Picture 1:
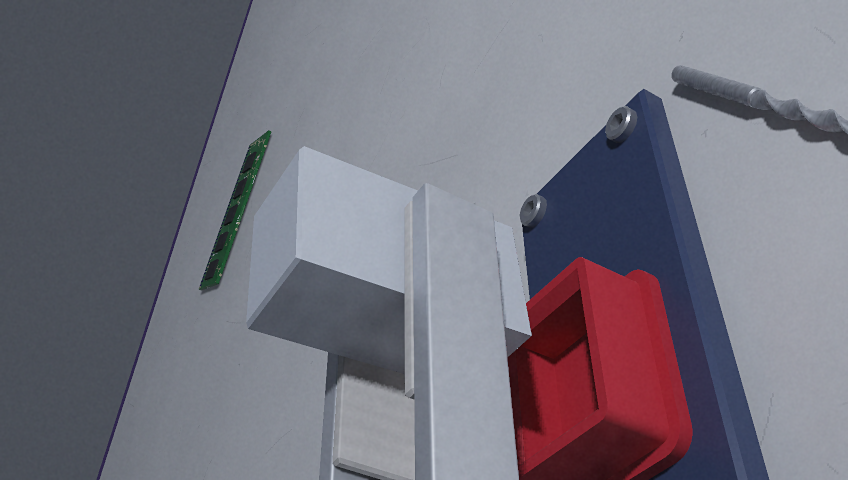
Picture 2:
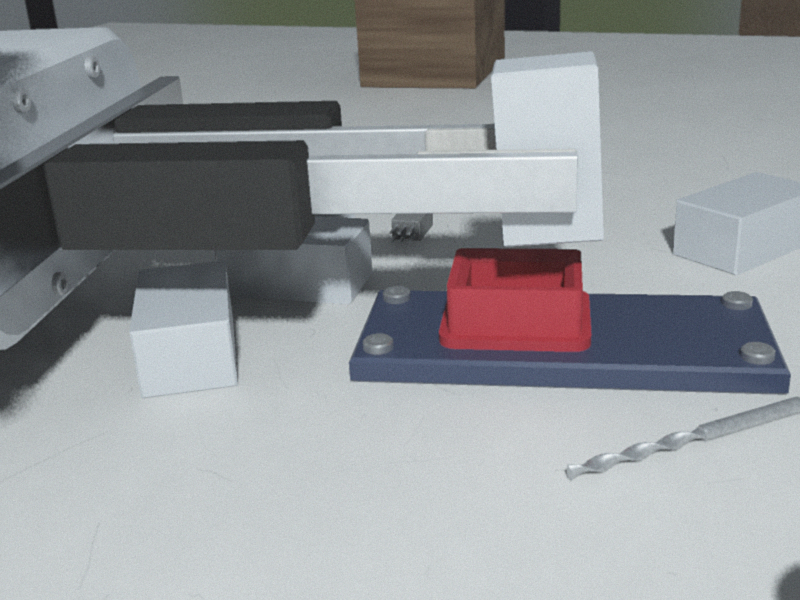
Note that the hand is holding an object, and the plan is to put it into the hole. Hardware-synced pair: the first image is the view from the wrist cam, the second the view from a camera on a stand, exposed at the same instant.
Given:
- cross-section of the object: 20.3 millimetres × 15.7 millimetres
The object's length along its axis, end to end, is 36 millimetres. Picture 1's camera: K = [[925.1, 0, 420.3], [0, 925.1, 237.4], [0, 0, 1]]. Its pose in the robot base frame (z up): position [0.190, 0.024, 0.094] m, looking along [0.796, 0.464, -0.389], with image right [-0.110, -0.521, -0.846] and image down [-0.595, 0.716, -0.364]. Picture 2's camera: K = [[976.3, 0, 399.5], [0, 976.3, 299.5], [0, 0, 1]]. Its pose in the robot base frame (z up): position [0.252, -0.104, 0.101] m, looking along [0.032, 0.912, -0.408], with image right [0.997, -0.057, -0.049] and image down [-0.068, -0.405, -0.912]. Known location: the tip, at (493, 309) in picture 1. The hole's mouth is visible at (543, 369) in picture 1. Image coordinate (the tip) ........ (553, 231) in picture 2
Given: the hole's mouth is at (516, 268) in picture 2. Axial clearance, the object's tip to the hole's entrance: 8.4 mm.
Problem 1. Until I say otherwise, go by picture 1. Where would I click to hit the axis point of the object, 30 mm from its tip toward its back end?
(312, 248)

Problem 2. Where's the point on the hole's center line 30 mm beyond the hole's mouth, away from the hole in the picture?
(365, 300)

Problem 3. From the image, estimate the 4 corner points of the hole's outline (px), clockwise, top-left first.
(505, 340), (570, 283), (588, 404), (514, 457)

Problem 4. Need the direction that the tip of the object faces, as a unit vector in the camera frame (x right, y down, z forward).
[0.85, 0.31, 0.43]

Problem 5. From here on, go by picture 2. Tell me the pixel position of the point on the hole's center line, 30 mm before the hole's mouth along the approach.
(516, 132)

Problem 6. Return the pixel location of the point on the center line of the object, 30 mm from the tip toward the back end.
(545, 91)

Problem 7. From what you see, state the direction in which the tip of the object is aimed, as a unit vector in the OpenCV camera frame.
[0.11, 0.91, 0.39]

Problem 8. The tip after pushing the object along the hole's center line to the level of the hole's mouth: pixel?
(552, 268)

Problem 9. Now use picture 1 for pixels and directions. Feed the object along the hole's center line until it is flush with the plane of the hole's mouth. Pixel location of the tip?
(537, 327)

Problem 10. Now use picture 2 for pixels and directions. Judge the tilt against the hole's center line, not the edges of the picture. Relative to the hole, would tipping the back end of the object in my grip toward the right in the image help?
Yes

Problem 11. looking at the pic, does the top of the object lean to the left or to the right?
left

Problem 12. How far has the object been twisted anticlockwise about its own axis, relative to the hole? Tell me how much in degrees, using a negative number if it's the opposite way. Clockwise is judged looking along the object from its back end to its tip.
1

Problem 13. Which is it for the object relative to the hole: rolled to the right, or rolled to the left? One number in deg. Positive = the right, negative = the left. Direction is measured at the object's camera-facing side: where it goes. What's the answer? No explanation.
1

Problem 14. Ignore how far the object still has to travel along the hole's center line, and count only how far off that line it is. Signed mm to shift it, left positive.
7.8 mm

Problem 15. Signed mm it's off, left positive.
-7.8 mm

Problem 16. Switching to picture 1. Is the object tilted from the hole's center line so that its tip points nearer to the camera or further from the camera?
further

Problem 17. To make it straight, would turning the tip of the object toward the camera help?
Yes
